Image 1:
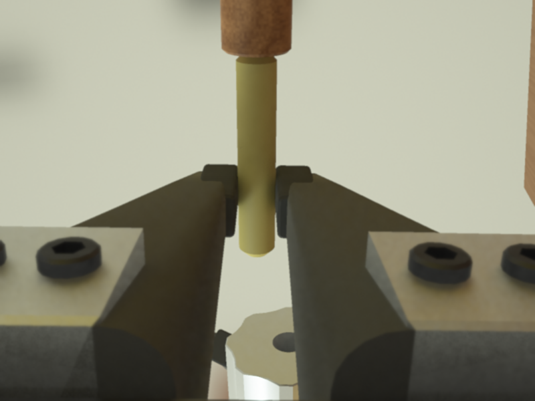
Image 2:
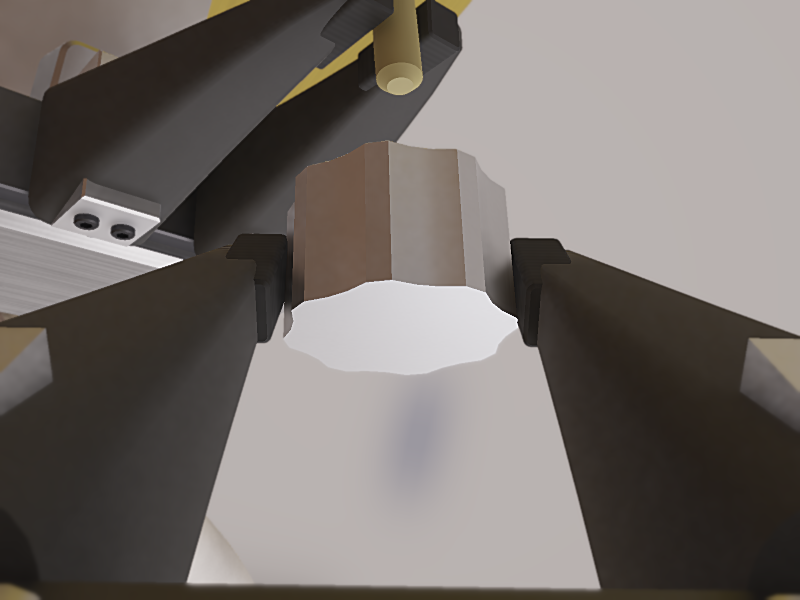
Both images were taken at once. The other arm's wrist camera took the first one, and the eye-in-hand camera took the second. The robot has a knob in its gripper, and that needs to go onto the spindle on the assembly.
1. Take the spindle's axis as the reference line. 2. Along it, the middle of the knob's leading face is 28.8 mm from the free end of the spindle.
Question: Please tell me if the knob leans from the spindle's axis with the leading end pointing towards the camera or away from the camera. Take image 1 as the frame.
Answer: away

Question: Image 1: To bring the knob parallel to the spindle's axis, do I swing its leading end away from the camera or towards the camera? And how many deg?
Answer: 1.8° towards

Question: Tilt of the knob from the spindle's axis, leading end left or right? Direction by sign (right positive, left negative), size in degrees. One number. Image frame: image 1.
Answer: -1.9

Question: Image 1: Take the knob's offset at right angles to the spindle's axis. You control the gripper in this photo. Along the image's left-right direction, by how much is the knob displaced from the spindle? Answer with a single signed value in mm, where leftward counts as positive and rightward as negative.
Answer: -7.7 mm

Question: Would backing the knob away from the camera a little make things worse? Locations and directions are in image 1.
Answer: Yes

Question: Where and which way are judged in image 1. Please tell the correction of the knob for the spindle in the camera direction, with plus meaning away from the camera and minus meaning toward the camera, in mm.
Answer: -5.2 mm
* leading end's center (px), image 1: (288, 342)
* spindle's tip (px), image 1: (256, 252)
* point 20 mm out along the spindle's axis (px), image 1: (257, 325)
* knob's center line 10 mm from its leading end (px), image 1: (289, 374)
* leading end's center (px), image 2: (396, 204)
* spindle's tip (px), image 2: (400, 86)
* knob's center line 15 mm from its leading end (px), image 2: (398, 297)
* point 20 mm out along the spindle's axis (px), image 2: (409, 186)
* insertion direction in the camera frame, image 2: [-0.07, -0.90, 0.44]
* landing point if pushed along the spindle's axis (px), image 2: (383, 50)
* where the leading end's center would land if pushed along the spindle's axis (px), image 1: (291, 241)
